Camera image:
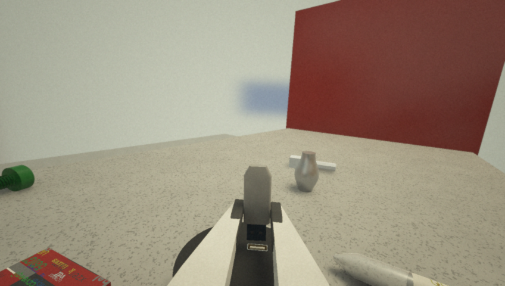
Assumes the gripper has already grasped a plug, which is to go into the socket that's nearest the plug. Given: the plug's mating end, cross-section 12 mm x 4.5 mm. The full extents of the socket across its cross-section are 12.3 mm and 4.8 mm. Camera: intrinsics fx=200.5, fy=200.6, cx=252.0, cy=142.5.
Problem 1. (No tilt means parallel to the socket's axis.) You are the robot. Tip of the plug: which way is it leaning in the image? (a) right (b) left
a
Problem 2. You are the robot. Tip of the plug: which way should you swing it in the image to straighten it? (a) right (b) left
b
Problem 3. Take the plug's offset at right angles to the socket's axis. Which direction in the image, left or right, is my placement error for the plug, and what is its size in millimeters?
Left, 1.0 mm
